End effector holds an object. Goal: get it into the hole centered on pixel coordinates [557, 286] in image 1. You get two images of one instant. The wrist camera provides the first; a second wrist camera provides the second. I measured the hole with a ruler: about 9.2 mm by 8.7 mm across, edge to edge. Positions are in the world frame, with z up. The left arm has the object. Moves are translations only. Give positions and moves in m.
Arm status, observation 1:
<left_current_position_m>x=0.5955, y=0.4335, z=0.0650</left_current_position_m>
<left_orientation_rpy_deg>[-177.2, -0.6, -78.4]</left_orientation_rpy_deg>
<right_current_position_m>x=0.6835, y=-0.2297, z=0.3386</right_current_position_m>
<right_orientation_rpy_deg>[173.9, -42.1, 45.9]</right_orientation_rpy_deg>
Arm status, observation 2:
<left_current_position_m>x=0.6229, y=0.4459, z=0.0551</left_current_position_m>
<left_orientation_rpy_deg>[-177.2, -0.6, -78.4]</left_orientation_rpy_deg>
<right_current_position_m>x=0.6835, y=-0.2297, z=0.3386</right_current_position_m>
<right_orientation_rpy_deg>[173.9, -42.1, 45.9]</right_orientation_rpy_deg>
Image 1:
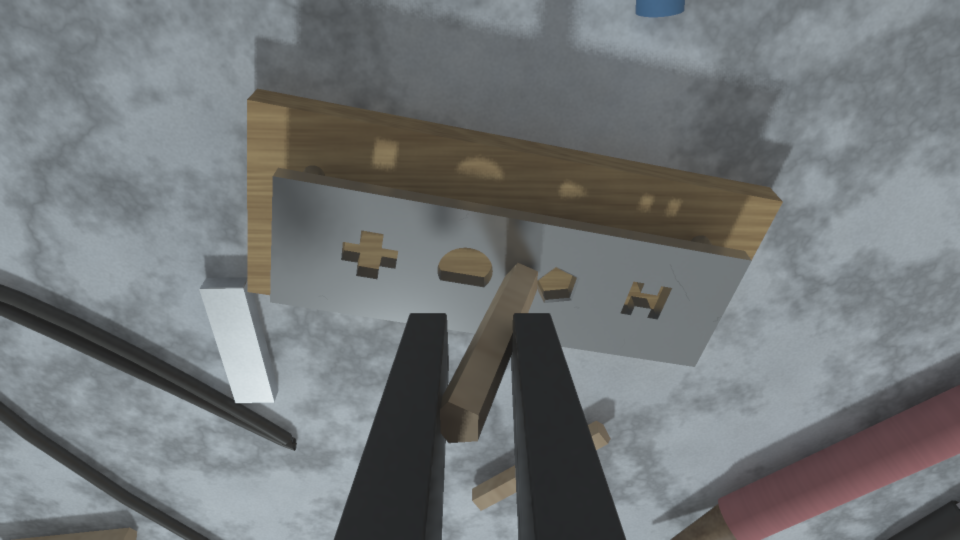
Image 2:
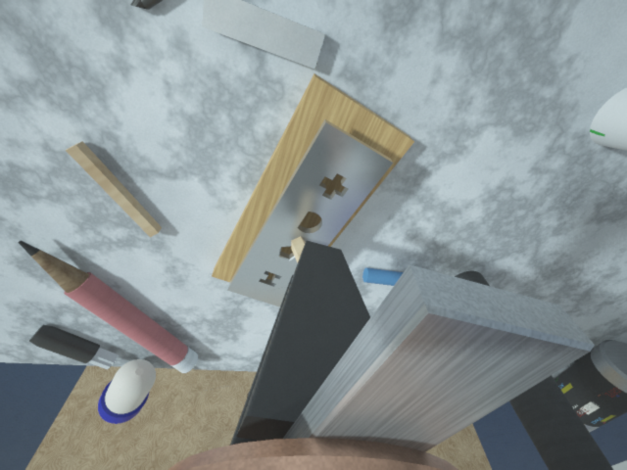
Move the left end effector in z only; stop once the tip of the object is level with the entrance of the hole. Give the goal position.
x=0.6229, y=0.4459, z=0.0539
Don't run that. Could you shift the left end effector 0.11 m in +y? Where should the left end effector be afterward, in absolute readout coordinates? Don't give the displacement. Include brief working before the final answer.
Now at x=0.6229, y=0.4459, z=0.0551
Move by x=0.0000, y=0.1100, z=0.0000
x: 0.6229 + 0.0000 = 0.6229
y: 0.4459 + 0.1100 = 0.5559
z: 0.0551 + 0.0000 = 0.0551
Final answer: x=0.6229, y=0.5559, z=0.0551
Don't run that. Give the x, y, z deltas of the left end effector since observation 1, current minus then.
x=0.0274, y=0.0124, z=-0.0099
